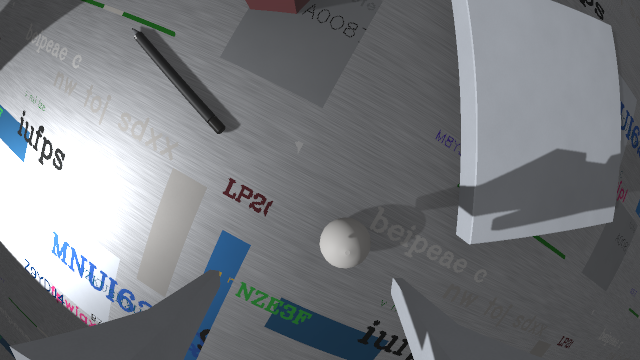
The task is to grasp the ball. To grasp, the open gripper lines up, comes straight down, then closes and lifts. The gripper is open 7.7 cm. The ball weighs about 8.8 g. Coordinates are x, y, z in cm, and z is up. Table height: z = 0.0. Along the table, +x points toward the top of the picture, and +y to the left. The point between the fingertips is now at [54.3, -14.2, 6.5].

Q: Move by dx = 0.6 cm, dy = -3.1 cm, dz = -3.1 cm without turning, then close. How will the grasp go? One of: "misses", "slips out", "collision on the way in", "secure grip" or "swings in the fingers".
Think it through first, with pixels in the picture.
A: Open fingertips: [293, 244] and [433, 246]
Their height above the table: 3.5 cm
Way in: clear.
Between the pads: nothing. They close 0.4 cm short of it.
Answer: misses

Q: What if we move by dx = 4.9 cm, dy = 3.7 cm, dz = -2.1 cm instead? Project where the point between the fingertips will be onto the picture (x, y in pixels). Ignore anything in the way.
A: [228, 166]

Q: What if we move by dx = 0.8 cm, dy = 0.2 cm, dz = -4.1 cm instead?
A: [304, 236]
